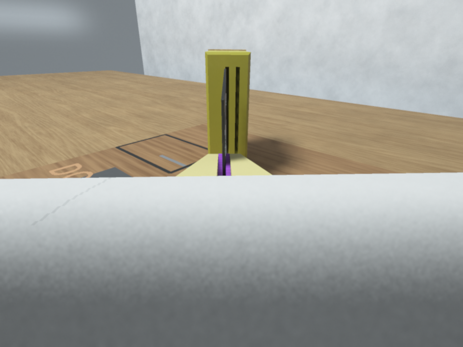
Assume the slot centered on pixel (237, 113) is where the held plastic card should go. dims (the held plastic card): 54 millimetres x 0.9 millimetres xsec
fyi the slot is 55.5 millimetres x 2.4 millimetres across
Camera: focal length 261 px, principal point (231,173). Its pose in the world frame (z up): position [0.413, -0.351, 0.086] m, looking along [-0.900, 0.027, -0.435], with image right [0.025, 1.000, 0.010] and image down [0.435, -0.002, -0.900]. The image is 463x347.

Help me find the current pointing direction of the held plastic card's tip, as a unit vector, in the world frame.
[-1.00, 0.01, 0.02]

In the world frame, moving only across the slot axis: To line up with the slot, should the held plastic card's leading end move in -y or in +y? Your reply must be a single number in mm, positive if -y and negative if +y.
-7.4

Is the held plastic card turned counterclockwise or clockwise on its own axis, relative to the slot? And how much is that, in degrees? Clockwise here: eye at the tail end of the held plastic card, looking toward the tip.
1° counterclockwise

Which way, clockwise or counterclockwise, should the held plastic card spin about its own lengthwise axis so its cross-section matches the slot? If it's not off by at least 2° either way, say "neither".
neither

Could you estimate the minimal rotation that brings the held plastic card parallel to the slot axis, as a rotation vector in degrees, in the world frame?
[0, -1, 1]

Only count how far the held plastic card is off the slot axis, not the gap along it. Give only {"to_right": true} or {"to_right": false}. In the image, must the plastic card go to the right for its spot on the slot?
{"to_right": true}

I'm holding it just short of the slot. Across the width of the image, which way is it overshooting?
To the left.

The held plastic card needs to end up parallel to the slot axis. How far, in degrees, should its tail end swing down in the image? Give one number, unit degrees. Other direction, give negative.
-1

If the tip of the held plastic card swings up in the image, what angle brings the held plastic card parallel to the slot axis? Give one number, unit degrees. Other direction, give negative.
-1

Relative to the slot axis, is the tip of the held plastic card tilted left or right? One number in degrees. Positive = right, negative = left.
1

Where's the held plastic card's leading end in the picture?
(225,115)

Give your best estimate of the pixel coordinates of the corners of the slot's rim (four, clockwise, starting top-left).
(235,66), (239,66), (237,153), (234,153)

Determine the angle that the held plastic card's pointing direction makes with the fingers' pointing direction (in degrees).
2

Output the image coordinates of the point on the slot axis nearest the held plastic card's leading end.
(237,116)

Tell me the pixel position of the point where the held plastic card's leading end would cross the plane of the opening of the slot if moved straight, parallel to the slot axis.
(225,113)

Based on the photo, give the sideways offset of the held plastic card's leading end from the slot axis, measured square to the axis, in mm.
7.4

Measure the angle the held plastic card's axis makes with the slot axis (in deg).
1
